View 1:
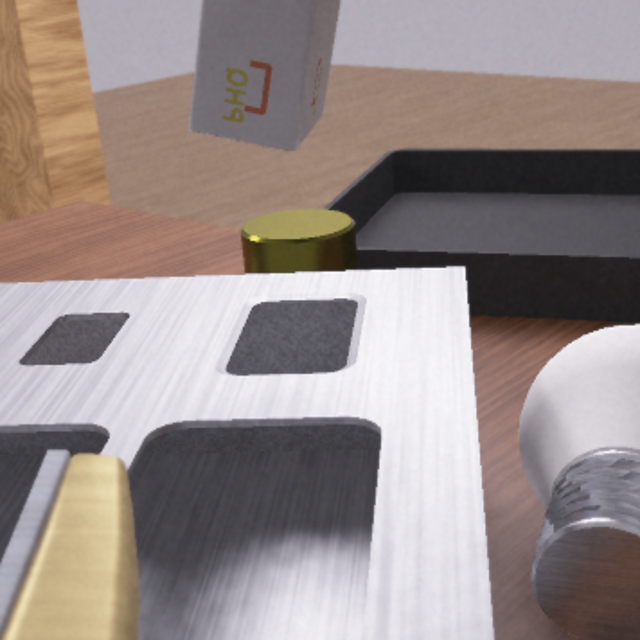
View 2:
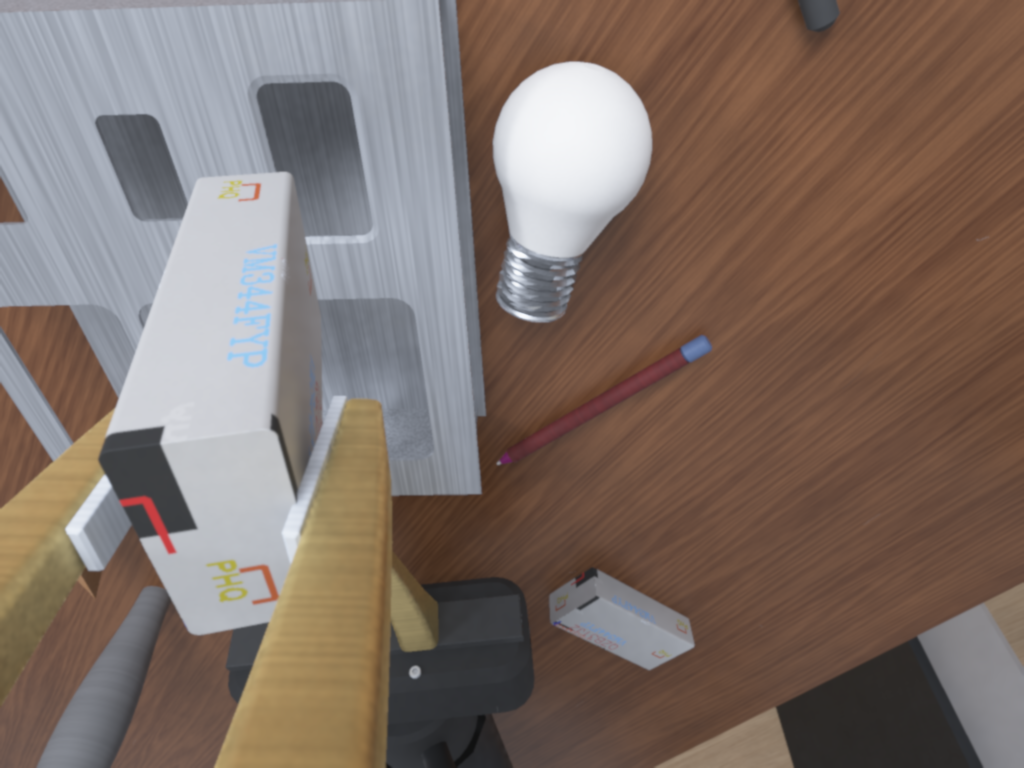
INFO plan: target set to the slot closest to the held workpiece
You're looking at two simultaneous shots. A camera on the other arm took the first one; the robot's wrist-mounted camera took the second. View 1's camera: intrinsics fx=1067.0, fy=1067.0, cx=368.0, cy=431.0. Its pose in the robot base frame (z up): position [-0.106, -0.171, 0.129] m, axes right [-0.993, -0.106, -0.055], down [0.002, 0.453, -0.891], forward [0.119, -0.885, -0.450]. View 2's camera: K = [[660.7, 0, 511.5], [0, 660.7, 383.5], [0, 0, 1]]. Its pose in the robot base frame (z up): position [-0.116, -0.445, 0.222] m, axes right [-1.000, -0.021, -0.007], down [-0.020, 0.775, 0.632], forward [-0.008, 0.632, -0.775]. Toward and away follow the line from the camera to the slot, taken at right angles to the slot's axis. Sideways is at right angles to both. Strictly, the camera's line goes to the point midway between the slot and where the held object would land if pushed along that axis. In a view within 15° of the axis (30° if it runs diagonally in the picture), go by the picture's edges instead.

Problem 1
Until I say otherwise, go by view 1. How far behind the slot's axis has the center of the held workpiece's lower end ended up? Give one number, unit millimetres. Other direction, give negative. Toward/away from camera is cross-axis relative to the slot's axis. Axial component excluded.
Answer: -3.1
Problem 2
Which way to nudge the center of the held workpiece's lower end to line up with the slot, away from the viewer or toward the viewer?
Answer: Away
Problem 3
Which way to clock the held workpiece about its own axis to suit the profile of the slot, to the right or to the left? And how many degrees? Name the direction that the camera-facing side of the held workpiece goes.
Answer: Right, 2 degrees
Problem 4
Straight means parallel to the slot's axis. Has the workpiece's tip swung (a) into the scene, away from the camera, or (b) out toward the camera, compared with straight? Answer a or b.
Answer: a
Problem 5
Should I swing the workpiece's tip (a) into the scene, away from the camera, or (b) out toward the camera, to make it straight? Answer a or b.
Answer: b
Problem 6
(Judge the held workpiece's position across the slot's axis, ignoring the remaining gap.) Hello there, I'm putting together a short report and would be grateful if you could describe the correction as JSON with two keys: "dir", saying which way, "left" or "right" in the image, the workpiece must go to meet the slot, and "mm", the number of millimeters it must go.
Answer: {"dir": "right", "mm": 2.9}
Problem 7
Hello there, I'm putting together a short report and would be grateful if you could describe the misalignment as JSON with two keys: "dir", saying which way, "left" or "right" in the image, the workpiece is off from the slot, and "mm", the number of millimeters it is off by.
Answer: {"dir": "left", "mm": 2.9}
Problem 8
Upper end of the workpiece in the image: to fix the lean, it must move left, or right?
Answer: left
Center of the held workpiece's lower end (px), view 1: (260, 121)
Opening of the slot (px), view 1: (295, 330)
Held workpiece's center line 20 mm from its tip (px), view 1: (275, 10)
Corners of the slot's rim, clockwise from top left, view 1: (254, 298), (358, 294), (344, 368), (221, 372)
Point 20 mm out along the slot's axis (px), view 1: (287, 237)
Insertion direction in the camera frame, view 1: [0.06, 0.89, 0.45]
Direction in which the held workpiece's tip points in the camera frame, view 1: [-0.18, 0.87, 0.45]
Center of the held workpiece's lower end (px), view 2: (263, 256)
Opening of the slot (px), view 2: (317, 166)
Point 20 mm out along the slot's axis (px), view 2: (298, 196)
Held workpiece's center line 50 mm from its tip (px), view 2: (246, 398)
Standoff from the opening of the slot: 43.6 mm
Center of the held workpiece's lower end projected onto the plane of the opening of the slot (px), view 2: (311, 179)
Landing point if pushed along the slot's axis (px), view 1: (281, 337)
